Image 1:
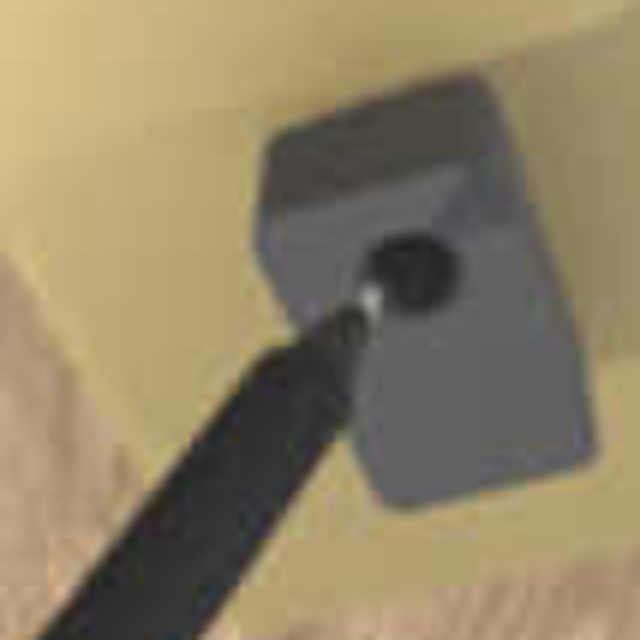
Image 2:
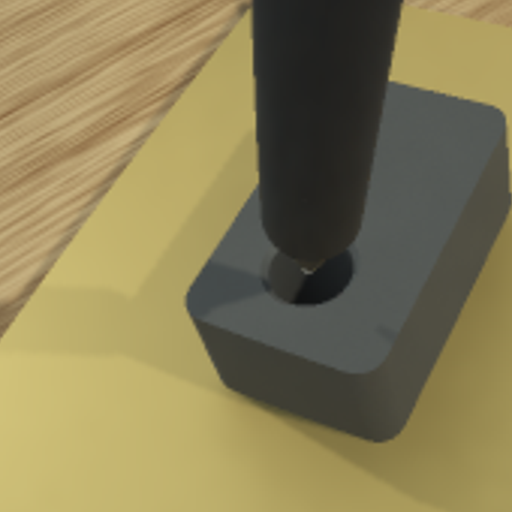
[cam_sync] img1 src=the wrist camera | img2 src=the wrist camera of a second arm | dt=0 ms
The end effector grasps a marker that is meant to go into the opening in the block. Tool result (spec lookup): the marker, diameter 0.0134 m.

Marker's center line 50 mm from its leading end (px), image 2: (317, 124)
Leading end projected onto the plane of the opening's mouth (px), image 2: (316, 295)
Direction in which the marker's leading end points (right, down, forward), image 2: [-0.14, 0.44, 0.89]
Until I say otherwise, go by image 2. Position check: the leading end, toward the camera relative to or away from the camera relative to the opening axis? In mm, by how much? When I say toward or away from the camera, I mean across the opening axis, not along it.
Toward, 6.0 mm
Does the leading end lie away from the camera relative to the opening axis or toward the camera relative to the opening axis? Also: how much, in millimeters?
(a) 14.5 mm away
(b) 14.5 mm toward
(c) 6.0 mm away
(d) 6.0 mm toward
d
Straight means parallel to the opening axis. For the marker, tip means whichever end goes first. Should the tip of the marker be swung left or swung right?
It should be swung right.
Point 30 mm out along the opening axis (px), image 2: (270, 137)
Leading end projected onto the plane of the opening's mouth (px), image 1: (375, 259)
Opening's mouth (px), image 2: (309, 265)
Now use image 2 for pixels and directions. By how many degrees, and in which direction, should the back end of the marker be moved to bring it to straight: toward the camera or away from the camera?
20°, away from the camera
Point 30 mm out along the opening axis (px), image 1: (415, 430)
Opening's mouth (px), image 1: (412, 279)
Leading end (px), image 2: (308, 270)
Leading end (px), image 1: (374, 290)
